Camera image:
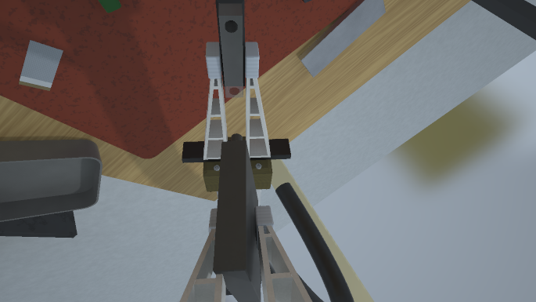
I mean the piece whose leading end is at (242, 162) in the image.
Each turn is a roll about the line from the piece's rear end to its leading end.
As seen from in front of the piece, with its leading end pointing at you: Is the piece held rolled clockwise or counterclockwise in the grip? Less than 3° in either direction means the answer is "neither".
Clockwise
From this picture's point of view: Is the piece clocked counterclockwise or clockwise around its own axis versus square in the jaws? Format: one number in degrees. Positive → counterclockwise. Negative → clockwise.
7
